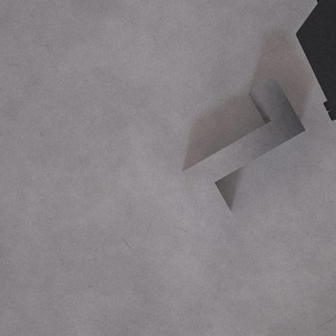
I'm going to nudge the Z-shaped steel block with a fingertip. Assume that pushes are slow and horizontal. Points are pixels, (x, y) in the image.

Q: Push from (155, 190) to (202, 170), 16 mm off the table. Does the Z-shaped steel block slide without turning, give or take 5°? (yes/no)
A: yes
